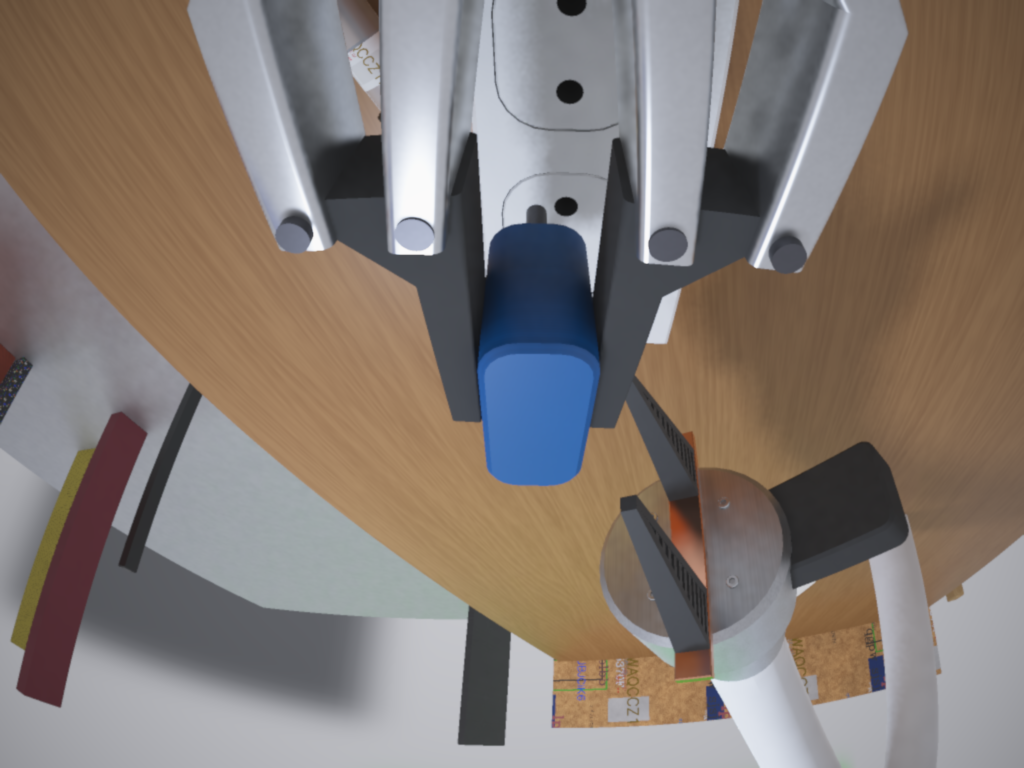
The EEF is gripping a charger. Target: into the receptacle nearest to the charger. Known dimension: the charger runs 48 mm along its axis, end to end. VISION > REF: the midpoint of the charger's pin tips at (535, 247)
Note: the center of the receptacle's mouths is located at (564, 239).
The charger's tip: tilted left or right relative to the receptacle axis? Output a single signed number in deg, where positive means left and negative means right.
1

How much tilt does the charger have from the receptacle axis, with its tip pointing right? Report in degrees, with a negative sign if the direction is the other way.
-1

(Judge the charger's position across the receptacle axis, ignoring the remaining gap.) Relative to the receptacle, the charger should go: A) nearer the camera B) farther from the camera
B

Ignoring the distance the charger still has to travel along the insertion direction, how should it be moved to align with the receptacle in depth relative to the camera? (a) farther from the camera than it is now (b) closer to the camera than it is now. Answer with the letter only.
a

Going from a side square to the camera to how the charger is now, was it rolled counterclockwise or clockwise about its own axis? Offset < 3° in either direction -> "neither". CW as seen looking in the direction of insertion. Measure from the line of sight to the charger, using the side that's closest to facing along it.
neither
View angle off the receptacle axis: 36°
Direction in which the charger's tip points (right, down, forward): [0.03, -0.79, 0.62]
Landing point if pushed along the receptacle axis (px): (536, 222)
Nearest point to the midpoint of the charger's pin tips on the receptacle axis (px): (565, 264)
